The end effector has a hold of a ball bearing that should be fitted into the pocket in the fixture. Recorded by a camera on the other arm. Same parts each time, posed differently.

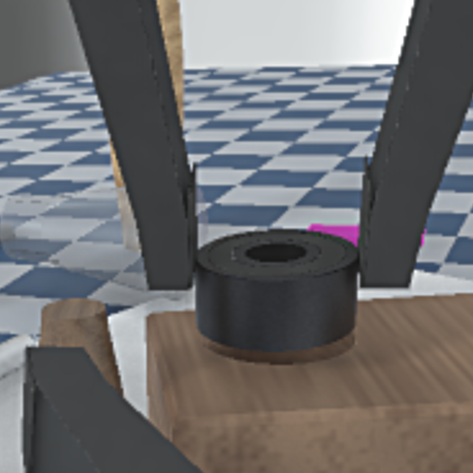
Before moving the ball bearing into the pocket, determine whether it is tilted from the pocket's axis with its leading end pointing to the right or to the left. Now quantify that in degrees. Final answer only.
0.7° right
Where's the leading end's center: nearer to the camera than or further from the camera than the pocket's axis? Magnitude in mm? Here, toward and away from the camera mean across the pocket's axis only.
17.0 mm nearer
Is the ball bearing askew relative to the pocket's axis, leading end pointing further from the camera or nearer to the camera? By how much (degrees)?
2.2° further
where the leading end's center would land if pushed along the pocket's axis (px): (273, 360)

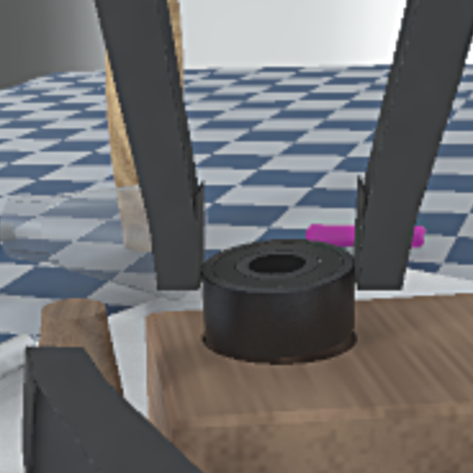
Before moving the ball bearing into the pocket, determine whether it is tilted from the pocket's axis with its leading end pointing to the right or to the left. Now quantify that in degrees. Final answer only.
2.7° right
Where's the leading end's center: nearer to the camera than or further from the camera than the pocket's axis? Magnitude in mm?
0.1 mm nearer
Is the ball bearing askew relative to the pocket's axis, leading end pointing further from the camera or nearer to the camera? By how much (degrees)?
3.9° further
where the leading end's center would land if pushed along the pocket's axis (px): (277, 336)

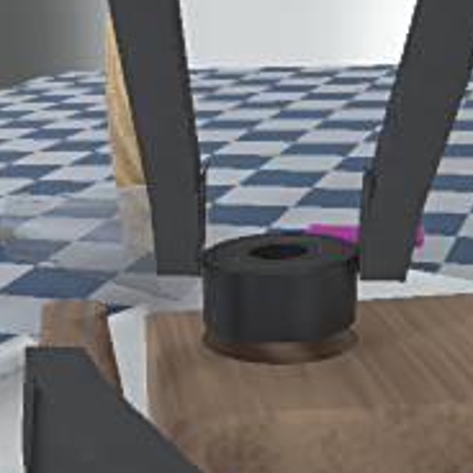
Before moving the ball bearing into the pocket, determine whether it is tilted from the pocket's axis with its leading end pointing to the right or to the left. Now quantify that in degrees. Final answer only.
1.9° right
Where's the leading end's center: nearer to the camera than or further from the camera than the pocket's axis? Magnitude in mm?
4.1 mm nearer
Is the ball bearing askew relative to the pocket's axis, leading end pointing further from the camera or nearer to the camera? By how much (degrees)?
0.3° nearer
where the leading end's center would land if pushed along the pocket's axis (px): (277, 342)

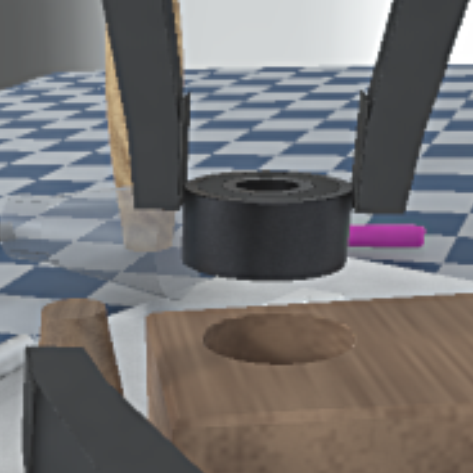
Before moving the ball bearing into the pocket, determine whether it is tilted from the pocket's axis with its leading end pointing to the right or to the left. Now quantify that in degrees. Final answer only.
2.4° left
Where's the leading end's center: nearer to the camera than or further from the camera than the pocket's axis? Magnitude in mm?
20.2 mm nearer
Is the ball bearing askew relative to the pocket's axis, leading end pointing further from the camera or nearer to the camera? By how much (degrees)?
1.7° nearer
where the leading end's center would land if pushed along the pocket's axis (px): (259, 365)

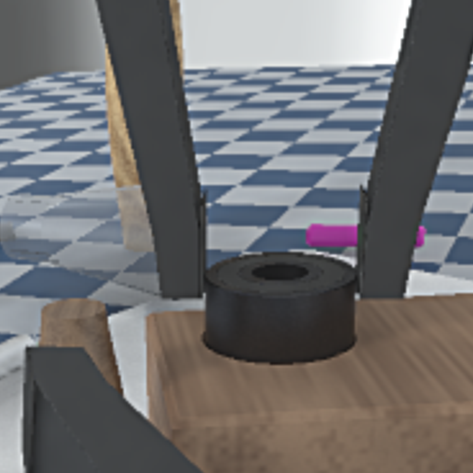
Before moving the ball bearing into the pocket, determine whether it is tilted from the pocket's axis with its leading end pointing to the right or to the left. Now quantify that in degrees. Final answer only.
0.0°
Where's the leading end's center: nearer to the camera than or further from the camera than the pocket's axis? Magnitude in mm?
0.0 mm
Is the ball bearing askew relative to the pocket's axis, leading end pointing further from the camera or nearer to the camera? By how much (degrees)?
0.0°
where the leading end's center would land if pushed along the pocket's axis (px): (277, 336)

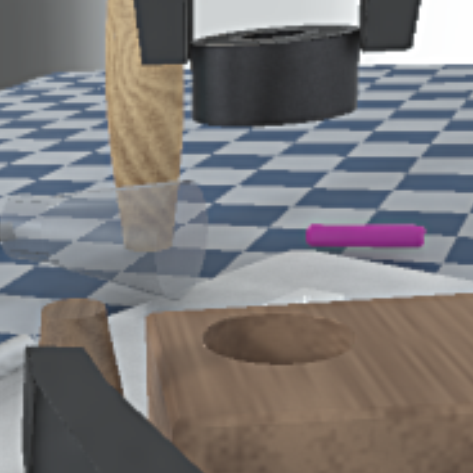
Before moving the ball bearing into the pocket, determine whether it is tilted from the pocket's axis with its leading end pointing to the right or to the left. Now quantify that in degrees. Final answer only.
1.3° right
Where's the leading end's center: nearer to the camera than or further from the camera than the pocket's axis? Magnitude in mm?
4.1 mm nearer
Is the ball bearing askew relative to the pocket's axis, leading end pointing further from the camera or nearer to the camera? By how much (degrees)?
0.1° nearer
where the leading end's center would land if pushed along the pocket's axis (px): (267, 342)

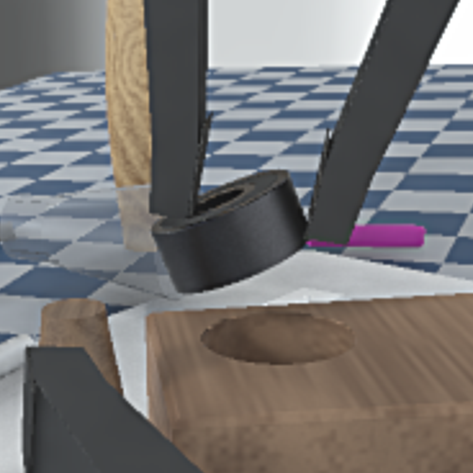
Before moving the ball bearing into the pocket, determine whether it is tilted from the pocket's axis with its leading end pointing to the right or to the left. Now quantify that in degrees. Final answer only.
21.1° right
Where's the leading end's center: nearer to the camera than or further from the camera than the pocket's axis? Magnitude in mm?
9.1 mm further
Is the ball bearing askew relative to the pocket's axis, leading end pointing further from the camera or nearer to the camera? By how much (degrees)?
0.7° nearer
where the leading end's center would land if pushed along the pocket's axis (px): (240, 324)
